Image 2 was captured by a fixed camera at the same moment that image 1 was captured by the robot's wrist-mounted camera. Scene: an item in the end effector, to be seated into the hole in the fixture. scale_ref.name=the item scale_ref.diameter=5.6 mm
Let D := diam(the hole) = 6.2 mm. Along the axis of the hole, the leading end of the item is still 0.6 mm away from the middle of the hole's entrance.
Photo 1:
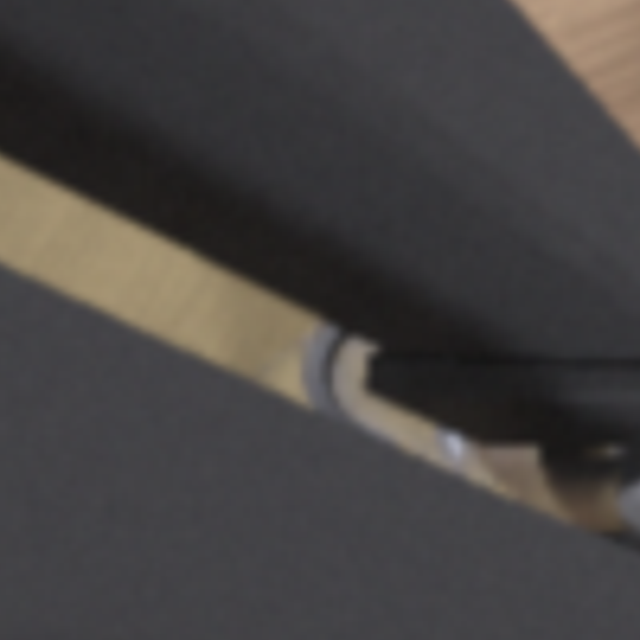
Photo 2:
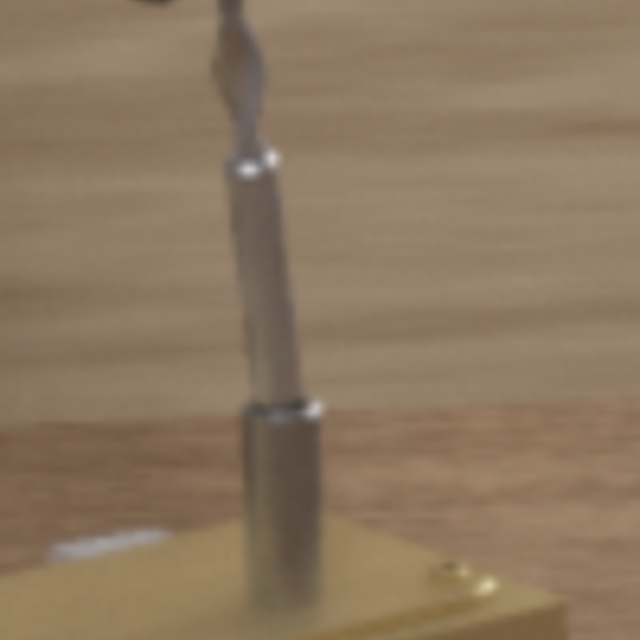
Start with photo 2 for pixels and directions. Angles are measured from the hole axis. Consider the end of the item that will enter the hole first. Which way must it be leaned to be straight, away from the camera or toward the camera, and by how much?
Toward the camera, 12°
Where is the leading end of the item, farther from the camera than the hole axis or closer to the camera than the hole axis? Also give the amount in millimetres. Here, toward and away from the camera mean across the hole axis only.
0 mm
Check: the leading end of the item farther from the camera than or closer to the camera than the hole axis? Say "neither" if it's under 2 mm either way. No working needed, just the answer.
neither
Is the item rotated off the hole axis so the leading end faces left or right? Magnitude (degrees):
5 deg right
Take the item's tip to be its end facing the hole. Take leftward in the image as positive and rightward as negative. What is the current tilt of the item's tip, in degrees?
-5°
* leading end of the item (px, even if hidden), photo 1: (377, 377)
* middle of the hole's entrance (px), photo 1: (375, 374)
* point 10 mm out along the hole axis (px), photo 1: (412, 350)
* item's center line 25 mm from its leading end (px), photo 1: (472, 420)
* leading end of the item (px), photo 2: (279, 399)
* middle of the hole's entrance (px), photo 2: (280, 404)
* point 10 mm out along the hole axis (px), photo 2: (278, 314)
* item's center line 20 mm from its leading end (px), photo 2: (258, 233)
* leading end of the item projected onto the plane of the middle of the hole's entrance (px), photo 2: (279, 404)
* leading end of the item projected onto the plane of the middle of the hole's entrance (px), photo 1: (375, 379)
